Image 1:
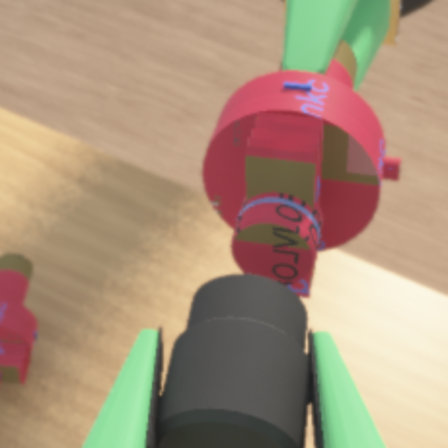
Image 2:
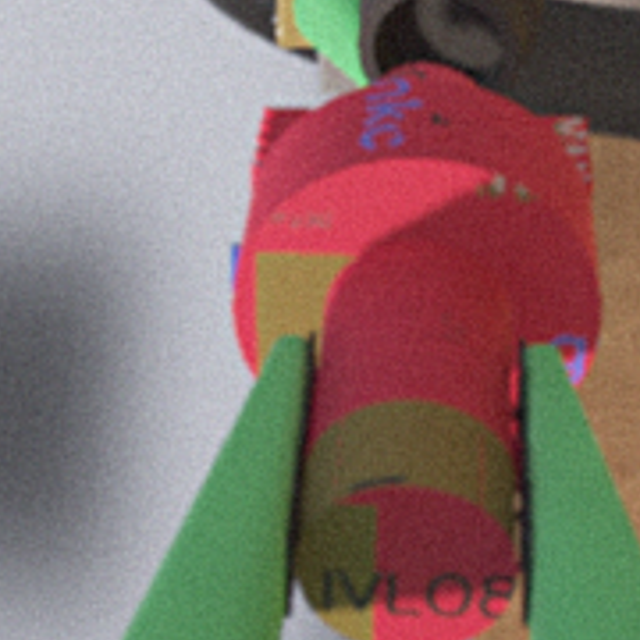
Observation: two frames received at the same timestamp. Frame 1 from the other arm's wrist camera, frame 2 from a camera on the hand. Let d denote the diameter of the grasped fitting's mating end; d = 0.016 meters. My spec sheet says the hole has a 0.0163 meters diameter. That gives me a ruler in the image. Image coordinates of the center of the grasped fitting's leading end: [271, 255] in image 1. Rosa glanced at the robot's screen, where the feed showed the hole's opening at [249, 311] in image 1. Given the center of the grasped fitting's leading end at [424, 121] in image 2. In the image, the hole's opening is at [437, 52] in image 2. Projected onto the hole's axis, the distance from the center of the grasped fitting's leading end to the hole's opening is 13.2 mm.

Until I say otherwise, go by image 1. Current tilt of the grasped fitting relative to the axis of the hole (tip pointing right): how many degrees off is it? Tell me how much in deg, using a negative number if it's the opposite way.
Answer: -4.1
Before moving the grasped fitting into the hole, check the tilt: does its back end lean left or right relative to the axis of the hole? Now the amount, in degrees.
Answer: Right, 4.1 degrees
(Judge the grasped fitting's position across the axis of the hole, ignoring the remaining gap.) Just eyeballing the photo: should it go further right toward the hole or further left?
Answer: It should go further left.
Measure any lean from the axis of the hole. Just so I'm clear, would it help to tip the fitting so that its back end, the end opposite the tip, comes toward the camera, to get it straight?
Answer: Yes
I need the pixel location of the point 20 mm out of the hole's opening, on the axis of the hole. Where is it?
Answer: [263, 225]
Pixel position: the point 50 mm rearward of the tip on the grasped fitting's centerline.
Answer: [309, 106]
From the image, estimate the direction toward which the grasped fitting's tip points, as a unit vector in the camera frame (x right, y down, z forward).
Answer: [-0.21, 0.51, -0.83]
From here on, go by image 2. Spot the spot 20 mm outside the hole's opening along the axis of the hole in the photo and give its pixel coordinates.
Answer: [415, 131]
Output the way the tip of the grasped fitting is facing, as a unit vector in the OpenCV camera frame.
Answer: [0.02, -0.42, 0.91]
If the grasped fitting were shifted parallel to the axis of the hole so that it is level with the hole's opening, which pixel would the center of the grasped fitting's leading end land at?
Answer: [438, 70]
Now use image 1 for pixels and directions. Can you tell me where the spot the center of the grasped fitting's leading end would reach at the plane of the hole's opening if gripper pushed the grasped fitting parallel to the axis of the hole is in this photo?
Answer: [263, 313]
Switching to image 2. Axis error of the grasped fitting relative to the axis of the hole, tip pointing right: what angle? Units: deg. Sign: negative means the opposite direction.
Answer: -7.1
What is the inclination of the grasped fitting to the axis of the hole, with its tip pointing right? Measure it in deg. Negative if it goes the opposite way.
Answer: -7.1
